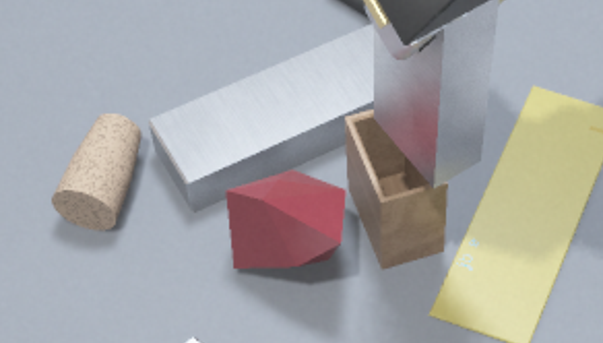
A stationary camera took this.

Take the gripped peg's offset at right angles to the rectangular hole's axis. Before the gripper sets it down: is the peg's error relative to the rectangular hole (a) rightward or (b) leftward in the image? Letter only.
a

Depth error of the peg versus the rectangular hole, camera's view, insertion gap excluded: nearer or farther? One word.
nearer

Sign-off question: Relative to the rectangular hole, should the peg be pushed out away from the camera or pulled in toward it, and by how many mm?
Out away from the camera, 15.9 mm

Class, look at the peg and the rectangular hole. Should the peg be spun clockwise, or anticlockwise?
clockwise

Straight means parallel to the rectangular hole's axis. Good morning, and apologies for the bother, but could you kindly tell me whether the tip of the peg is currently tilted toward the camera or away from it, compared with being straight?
Away

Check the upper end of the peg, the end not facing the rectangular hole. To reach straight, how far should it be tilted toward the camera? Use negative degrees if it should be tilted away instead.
-2°

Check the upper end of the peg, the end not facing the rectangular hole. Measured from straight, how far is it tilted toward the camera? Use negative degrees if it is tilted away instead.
2°
